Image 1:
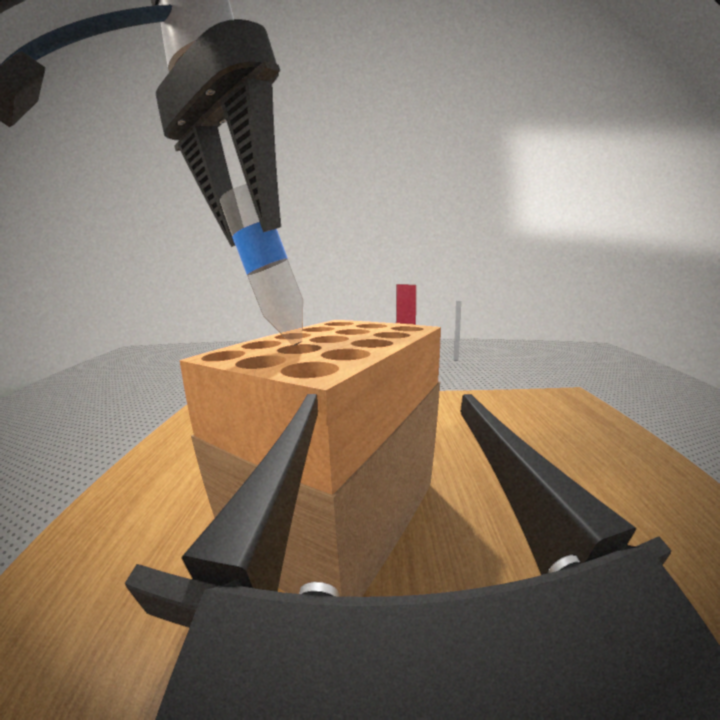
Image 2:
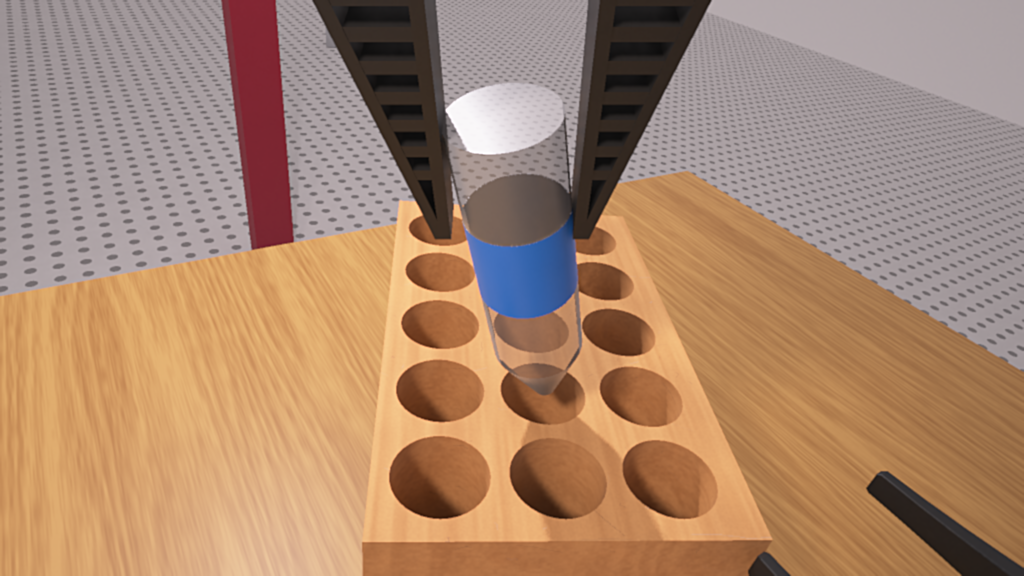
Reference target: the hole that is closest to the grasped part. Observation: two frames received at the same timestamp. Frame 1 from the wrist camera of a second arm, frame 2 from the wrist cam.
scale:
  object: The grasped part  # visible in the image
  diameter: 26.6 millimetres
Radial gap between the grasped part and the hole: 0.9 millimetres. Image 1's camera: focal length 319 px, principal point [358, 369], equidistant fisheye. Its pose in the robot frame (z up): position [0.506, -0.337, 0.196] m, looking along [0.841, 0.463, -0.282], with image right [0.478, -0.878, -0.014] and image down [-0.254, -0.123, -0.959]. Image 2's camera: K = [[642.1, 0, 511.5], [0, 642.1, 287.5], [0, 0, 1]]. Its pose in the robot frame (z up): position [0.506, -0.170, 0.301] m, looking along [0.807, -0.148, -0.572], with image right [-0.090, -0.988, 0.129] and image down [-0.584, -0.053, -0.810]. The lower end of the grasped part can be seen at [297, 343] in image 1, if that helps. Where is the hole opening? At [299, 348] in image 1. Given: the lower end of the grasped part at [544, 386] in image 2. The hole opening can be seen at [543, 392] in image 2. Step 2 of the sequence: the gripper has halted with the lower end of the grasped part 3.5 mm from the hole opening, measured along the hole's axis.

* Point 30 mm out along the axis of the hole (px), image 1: [296, 300]
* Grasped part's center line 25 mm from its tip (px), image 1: [282, 305]
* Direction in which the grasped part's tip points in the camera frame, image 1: [0.33, 0.90, 0.29]
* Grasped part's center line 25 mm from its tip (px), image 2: [537, 339]
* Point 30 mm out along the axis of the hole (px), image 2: [558, 321]
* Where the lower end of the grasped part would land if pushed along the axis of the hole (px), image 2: [543, 394]
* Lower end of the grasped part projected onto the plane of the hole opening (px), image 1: [297, 349]
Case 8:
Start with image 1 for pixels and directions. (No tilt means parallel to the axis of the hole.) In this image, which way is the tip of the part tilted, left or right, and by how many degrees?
Right, 19 degrees
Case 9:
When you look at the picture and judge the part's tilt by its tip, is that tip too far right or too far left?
The tip is too far right.
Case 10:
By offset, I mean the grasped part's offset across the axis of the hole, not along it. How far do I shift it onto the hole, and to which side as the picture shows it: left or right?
0.8 mm to the right
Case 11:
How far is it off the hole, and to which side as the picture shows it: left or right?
0.8 mm to the left
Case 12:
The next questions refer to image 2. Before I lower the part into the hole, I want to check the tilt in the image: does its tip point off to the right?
Yes
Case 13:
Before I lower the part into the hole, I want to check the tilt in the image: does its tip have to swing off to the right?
No
